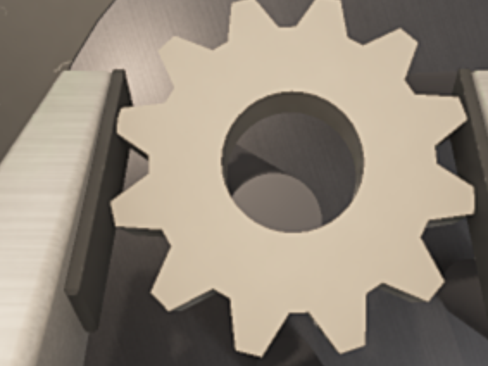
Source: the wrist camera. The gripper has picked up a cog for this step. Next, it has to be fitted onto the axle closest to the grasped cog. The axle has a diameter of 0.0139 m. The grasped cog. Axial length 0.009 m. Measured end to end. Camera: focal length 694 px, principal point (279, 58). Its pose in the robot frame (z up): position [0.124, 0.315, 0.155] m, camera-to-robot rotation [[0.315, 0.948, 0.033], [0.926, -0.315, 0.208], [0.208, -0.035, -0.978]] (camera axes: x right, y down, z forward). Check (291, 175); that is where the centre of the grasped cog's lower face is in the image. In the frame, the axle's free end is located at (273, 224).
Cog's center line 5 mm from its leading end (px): (292, 167)
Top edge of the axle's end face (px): (273, 173)
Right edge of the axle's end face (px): (321, 222)
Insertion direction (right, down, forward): [-0.21, 0.04, 0.98]
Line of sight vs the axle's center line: 16°
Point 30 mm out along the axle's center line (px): (335, 286)
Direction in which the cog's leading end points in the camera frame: [0.00, 0.35, 0.94]
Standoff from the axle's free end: 0.0087 m
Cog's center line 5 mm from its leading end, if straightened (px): (300, 180)
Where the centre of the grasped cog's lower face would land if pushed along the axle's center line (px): (277, 167)

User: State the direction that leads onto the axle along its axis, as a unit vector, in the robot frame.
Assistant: [0.00, 0.00, -1.00]

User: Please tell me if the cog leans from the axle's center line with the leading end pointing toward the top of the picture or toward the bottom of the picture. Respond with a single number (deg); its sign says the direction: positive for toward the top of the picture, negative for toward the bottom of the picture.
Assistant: -18

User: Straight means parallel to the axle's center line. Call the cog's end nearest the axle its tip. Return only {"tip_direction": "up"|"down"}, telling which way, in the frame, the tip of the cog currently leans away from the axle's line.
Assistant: {"tip_direction": "down"}

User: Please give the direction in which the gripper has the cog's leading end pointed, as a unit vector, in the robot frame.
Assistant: [0.36, 0.09, -0.93]

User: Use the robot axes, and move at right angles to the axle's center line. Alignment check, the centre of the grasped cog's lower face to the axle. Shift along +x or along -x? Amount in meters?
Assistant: +x, 0.0072 m

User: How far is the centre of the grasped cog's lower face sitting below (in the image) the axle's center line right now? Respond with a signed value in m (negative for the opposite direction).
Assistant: -0.0078

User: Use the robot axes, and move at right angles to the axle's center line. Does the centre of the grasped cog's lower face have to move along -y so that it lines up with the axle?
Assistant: Yes

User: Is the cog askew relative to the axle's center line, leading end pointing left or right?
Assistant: Right
